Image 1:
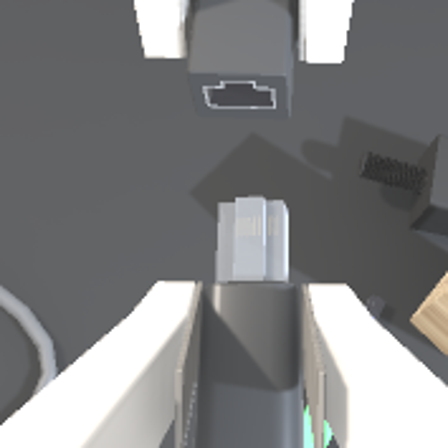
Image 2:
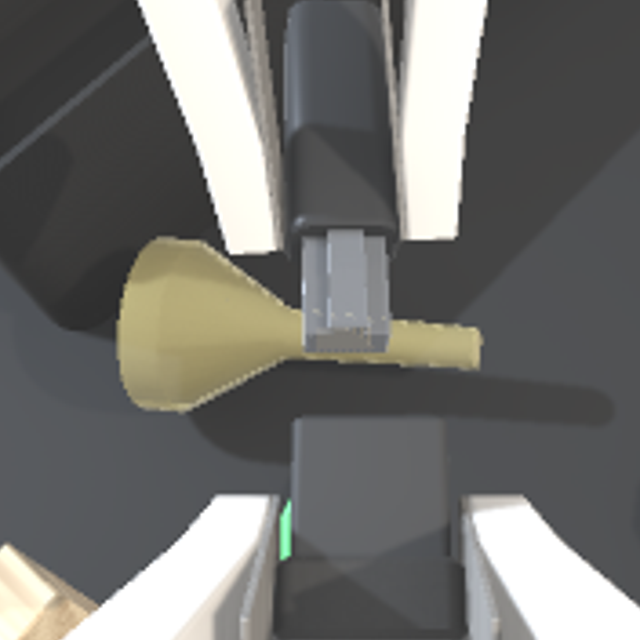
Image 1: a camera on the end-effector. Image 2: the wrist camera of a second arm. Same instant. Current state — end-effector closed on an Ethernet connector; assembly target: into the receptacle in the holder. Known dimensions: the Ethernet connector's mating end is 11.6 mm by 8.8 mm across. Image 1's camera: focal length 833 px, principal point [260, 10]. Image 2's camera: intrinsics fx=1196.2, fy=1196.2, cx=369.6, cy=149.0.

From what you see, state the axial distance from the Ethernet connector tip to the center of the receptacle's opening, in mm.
17 mm
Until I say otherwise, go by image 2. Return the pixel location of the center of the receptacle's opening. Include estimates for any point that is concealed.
[370, 440]
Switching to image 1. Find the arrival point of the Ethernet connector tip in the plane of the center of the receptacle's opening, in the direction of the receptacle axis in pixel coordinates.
[260, 122]
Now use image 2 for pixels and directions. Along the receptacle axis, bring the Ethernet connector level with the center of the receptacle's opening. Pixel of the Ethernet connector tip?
[345, 465]
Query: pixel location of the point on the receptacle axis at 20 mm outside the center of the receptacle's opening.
[370, 292]
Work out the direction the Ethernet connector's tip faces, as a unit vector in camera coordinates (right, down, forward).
[0.05, 0.84, -0.54]
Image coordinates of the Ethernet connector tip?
[347, 344]
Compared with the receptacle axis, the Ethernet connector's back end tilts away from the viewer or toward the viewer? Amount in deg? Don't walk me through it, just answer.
0 deg
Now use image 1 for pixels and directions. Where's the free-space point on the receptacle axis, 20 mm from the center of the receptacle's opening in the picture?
[230, 202]
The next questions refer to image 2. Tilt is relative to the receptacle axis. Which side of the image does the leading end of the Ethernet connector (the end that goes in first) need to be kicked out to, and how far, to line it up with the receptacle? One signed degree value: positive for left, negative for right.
3°
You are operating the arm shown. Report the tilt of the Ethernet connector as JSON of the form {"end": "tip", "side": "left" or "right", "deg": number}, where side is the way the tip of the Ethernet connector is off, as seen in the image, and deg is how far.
{"end": "tip", "side": "right", "deg": 3}
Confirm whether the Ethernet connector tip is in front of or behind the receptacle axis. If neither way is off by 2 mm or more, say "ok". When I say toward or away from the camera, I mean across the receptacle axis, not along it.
Behind
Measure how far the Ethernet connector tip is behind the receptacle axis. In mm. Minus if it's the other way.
10
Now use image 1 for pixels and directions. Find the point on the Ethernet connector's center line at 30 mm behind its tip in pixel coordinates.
[250, 388]
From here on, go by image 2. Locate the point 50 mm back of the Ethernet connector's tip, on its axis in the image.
[334, 53]
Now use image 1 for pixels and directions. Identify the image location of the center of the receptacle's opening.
[240, 97]
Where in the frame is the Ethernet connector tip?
[254, 207]
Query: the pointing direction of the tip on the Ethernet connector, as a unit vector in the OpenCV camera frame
[0.01, -0.83, 0.56]
